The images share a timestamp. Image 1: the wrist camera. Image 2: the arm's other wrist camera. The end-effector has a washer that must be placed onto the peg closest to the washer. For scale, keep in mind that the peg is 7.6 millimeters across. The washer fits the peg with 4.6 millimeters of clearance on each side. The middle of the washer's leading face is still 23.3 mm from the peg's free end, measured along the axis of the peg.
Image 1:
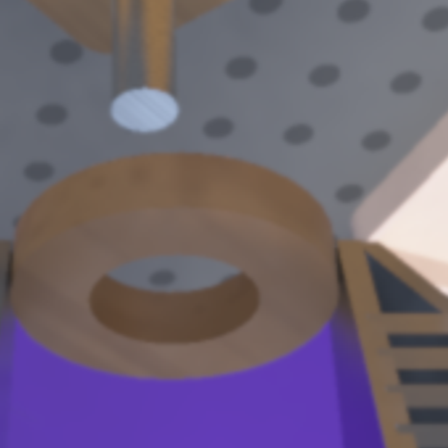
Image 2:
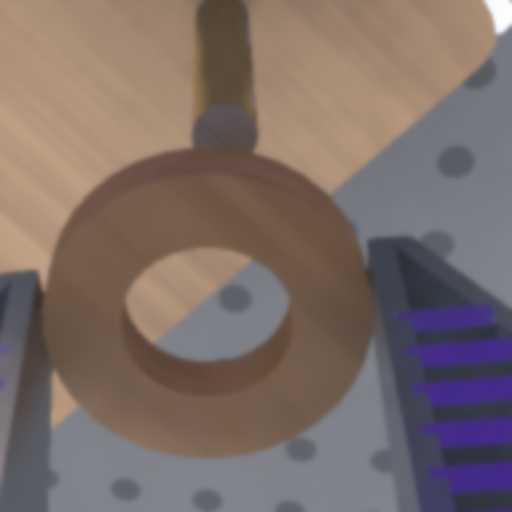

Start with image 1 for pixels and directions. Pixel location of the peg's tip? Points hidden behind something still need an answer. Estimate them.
(144, 110)
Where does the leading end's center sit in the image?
(173, 248)
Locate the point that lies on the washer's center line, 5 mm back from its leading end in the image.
(173, 290)
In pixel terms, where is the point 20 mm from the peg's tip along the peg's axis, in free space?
(145, 256)
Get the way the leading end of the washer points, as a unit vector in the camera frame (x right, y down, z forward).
[0.00, -0.83, 0.56]
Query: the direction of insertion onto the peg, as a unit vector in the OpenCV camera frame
[0.00, -0.83, 0.56]
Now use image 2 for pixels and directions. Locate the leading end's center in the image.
(207, 291)
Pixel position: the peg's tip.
(225, 135)
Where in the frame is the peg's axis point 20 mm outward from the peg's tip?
(227, 216)
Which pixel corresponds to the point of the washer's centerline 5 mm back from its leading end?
(207, 317)
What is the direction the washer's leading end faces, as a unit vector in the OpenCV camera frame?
[0.03, -0.48, 0.88]
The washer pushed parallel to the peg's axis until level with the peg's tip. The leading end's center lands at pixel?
(207, 189)
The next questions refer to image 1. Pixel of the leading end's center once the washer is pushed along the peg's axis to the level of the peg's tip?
(169, 72)
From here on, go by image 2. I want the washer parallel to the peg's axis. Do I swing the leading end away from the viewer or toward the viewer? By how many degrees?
0 degrees
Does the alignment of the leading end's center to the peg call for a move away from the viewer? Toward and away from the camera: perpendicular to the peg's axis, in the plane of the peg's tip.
no
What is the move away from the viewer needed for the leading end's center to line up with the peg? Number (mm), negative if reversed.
-6.8
